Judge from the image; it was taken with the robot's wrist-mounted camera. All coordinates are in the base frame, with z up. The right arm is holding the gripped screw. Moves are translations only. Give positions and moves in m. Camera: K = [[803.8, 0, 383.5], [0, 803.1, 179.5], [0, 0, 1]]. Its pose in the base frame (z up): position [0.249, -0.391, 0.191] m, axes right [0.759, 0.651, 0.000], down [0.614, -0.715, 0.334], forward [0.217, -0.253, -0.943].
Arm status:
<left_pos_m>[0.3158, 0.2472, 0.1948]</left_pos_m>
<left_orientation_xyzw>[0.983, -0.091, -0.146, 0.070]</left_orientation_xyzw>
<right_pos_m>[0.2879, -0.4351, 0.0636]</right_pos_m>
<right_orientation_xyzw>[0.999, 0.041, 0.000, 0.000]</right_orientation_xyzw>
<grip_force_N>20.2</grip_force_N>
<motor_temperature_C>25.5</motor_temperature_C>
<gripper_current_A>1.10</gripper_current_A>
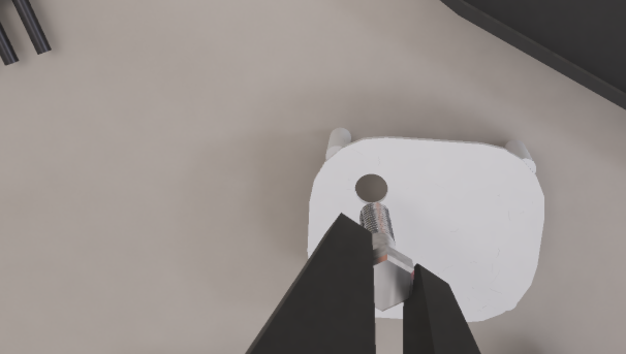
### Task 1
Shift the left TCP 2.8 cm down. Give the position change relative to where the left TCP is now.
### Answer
[0.0000, 0.0000, -0.0280]
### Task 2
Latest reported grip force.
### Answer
20.2 N
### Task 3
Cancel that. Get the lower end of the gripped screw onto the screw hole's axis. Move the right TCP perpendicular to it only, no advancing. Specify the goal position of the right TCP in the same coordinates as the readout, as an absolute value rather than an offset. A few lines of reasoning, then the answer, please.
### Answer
Now at [0.2879, -0.4351, 0.0636]
Move by [0.0008, -0.0024, 0.0000]
x: 0.2879 + 0.0008 = 0.2887
y: -0.4351 - 0.0024 = -0.4375
z: 0.0636 + 0.0000 = 0.0636
Final answer: [0.2887, -0.4375, 0.0636]
